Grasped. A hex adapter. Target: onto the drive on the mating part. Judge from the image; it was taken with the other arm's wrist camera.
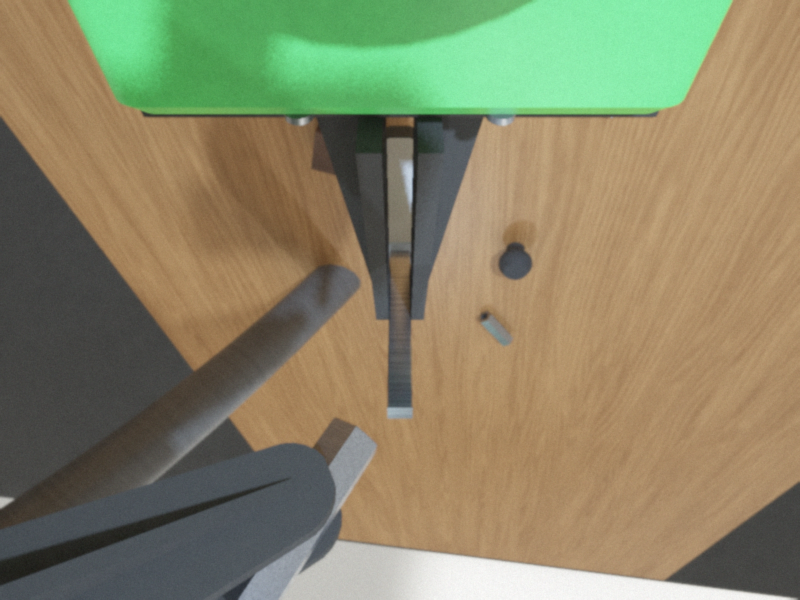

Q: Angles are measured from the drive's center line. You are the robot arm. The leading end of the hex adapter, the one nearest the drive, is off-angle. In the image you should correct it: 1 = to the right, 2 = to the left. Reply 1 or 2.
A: 2
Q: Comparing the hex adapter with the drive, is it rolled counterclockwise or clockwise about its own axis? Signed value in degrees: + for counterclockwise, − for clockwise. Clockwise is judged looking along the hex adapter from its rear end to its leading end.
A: 22
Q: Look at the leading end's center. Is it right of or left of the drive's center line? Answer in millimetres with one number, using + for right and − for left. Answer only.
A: -10.9
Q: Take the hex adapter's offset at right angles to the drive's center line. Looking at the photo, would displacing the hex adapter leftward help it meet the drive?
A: No
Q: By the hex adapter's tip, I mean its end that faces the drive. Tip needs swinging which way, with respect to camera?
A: Away from the camera.
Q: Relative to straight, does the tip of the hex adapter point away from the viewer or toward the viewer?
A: toward
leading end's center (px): (355, 434)
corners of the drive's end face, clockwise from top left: (387, 407), (412, 407), (412, 418), (387, 418)
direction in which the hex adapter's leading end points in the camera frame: [0.51, -0.69, 0.50]
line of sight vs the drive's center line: 65°
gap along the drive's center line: 5.7 mm
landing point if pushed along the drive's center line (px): (356, 413)
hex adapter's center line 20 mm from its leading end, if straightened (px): (350, 520)
